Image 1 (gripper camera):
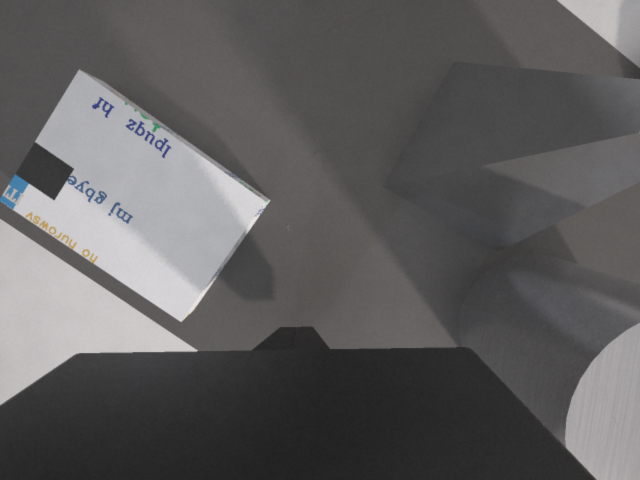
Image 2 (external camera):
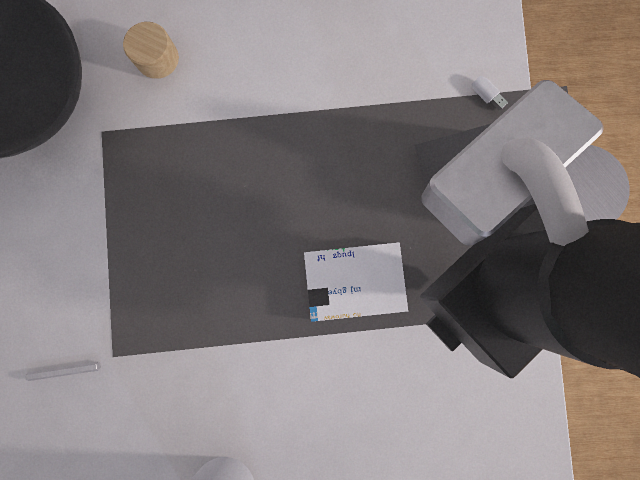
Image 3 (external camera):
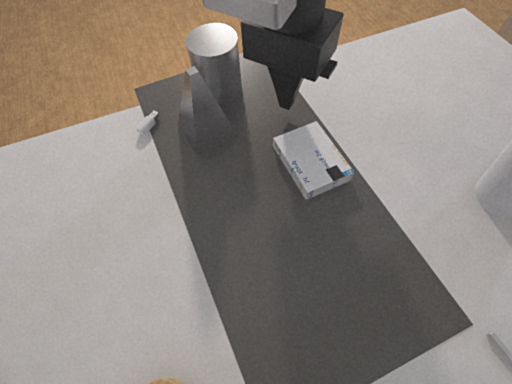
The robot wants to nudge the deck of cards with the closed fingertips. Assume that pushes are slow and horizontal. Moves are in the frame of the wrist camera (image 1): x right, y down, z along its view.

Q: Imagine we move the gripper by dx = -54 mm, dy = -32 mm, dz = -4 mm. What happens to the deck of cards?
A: It slides, and turns clockwise by about 15° (seen from above).

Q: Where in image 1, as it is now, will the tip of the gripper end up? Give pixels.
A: [160, 263]

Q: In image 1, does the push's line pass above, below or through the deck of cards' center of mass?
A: Below it
